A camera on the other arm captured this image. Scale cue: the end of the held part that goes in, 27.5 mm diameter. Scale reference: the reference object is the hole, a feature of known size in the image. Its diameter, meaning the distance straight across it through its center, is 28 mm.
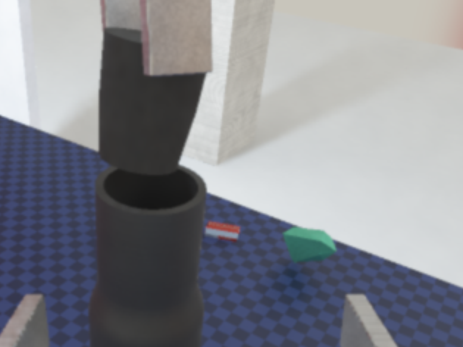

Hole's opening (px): (151, 184)
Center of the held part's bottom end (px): (138, 159)
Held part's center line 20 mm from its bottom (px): (150, 91)
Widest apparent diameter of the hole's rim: 95 px
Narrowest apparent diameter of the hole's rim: 47 px
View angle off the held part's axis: 71°
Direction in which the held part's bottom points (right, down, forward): [-0.20, 0.89, 0.42]
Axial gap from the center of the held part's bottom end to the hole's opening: 7 mm
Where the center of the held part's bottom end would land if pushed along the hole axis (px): (138, 180)
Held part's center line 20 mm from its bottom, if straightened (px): (140, 92)

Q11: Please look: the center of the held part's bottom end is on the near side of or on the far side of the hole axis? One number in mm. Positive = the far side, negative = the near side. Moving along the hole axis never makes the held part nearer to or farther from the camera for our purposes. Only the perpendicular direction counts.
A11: 2

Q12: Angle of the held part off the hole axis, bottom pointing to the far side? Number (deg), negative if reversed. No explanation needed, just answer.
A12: -8

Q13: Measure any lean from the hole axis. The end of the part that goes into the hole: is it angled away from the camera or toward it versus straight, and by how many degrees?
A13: Toward the camera, 8°

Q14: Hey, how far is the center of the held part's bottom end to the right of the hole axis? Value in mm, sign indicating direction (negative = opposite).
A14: -4

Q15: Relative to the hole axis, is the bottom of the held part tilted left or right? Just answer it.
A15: Left

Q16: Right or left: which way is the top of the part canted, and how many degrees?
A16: Right, 8 degrees
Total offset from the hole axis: 4 mm
